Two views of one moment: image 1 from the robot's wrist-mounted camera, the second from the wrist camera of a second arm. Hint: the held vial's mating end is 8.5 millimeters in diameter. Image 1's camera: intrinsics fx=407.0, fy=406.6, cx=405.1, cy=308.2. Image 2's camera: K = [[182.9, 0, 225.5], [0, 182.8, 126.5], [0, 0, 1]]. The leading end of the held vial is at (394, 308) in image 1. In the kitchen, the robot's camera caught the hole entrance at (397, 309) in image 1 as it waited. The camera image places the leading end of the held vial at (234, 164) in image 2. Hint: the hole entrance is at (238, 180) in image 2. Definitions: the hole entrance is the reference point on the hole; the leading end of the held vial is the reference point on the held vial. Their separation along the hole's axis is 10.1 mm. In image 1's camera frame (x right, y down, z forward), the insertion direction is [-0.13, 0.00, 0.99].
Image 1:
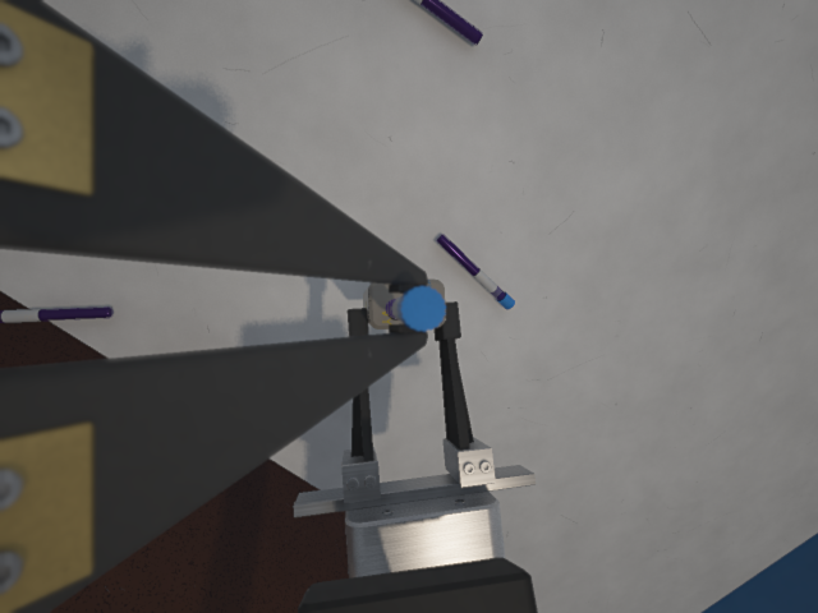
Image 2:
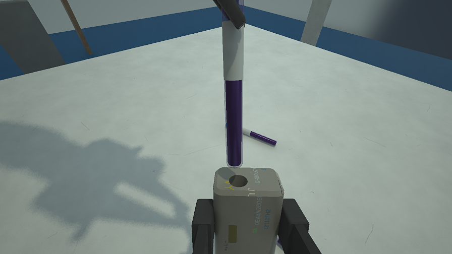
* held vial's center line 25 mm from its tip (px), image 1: (399, 308)
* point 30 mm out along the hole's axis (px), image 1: (405, 310)
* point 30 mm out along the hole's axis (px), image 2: (240, 130)
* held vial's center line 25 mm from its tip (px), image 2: (233, 119)
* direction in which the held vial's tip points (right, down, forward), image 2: [0.03, 0.93, 0.38]
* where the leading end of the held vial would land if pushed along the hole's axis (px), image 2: (234, 179)
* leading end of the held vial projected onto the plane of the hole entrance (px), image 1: (392, 308)
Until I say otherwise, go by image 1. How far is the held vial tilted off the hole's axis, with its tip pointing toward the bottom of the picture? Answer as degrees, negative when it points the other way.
0
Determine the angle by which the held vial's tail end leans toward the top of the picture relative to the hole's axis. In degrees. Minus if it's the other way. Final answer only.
0
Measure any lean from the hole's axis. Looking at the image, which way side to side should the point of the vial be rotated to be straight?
Left
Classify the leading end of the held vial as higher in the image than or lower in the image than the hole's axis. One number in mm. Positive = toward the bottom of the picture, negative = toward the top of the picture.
-0.6
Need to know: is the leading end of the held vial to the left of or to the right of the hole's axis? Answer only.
left
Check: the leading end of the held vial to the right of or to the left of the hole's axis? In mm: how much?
2.2 mm left
